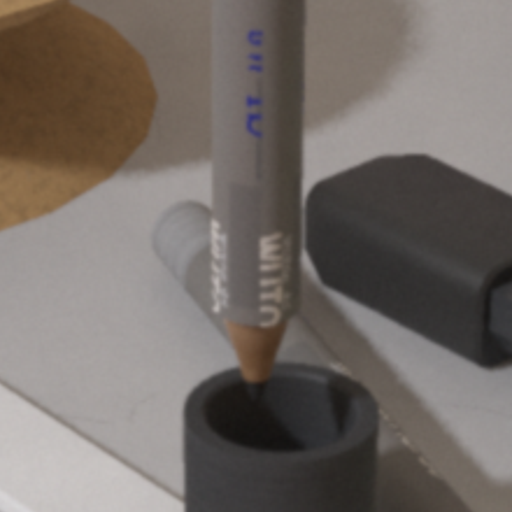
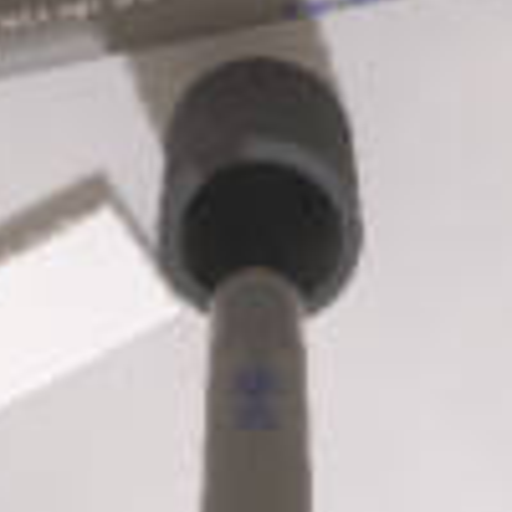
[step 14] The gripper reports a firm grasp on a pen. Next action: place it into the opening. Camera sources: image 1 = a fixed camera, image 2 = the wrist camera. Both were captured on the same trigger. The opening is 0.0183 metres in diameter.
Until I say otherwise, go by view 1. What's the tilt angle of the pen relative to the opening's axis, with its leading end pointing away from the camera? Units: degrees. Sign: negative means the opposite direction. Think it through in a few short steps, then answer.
If it were straight, the pen would be seen about 59° from end-on
It's seen about 59° from end-on
Its back end leans 59 - 59 = 0°
Final answer: 0
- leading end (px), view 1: (256, 398)
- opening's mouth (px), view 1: (281, 410)
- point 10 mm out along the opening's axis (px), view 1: (282, 337)
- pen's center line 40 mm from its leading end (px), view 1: (258, 91)
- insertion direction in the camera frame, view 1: [-0.05, 0.83, 0.56]
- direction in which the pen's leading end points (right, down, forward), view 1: [-0.04, 0.83, 0.56]
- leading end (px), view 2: (256, 267)
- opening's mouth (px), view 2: (259, 236)
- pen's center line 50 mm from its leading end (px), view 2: (256, 479)
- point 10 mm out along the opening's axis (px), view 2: (260, 272)
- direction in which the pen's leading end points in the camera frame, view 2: [0.00, -0.46, 0.89]
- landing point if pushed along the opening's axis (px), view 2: (256, 261)
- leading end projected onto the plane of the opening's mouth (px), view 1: (256, 411)
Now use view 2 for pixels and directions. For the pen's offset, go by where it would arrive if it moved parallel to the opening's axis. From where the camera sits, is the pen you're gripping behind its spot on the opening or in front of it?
Behind
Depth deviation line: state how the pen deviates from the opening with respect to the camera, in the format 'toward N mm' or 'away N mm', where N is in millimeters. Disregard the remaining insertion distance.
away 3.0 mm
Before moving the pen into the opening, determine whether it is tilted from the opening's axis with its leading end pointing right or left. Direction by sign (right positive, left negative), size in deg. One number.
0
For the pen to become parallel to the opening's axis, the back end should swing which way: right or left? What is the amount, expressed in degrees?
0°
